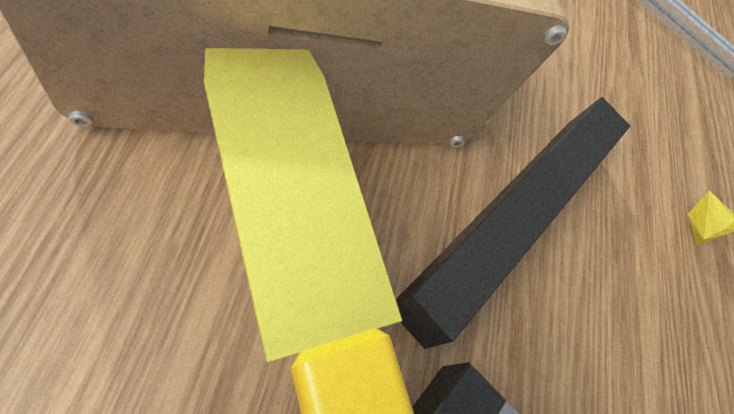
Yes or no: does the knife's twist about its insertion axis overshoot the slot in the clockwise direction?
Yes
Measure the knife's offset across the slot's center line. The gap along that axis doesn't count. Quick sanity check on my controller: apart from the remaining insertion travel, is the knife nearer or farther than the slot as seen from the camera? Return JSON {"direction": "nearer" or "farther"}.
{"direction": "nearer"}
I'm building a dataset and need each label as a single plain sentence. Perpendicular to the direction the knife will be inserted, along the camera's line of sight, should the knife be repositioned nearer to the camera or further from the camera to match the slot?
It should be repositioned further from the camera.
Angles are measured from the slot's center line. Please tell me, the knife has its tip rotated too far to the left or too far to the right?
Too far to the left.
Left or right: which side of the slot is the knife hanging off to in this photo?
left
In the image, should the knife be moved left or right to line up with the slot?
Right
